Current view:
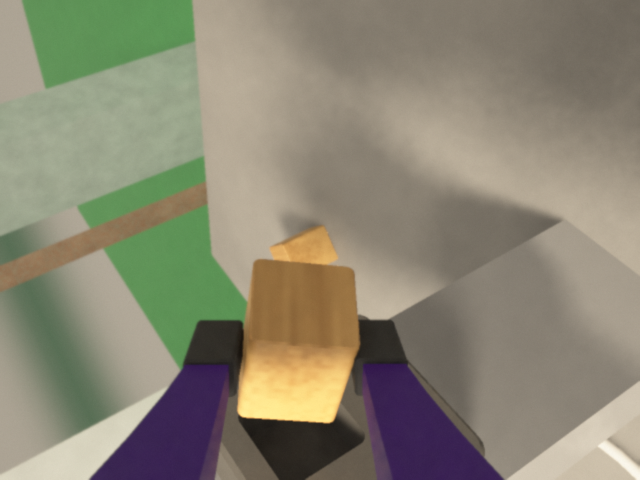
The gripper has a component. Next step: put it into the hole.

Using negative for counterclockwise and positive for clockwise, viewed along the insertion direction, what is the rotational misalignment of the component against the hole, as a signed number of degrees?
+33°
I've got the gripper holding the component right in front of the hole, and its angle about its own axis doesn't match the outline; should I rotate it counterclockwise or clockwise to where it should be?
Rotate it 33° counterclockwise.
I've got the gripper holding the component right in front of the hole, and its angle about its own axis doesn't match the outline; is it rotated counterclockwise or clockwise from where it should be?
It's rotated 33° clockwise from where it should be.
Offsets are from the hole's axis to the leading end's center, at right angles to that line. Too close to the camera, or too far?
Too far.
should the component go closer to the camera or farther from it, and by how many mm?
closer to the camera, 4.6 mm
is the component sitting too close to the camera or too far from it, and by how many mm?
too far from the camera, 4.6 mm
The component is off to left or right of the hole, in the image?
Left
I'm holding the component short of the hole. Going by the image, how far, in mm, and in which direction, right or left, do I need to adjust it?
3.3 mm, right
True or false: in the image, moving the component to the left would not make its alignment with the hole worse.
False
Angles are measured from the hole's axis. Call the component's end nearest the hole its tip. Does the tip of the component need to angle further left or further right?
Further right
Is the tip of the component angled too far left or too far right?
Too far left
